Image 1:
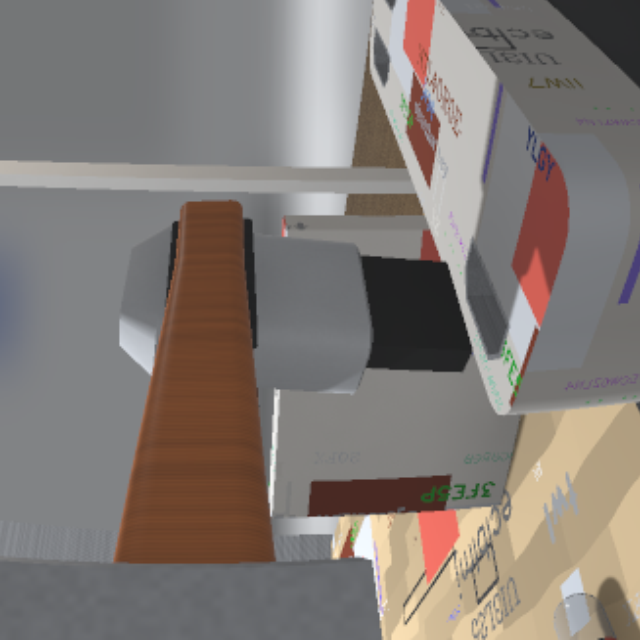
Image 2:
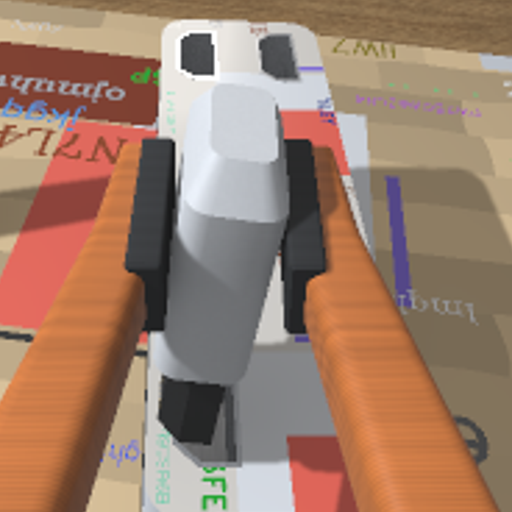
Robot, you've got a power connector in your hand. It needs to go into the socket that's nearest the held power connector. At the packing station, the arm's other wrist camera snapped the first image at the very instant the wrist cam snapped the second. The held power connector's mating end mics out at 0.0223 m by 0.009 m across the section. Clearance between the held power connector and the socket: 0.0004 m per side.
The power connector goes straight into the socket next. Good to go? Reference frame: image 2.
No. Tilt the power connector's back end 6° left, pivoting on its tip. Roll it 3° counterclockwise, as seen from its back end. Move the power connector 3.6 mm right and 0.8 mm away from the camera. Then slide it straight in.
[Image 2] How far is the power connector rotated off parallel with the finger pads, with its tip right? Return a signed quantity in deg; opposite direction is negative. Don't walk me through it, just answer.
-9
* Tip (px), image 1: (452, 322)
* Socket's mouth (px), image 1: (483, 303)
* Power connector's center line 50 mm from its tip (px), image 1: (166, 298)
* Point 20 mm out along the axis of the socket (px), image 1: (372, 306)
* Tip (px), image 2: (186, 382)
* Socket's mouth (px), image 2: (205, 398)
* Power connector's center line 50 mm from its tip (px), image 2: (235, 157)
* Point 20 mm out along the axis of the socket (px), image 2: (212, 321)
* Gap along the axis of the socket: 5.1 mm
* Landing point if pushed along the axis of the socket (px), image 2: (185, 401)
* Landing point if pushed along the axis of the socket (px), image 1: (479, 321)
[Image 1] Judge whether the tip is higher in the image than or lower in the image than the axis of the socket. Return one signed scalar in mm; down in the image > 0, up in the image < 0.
3.0
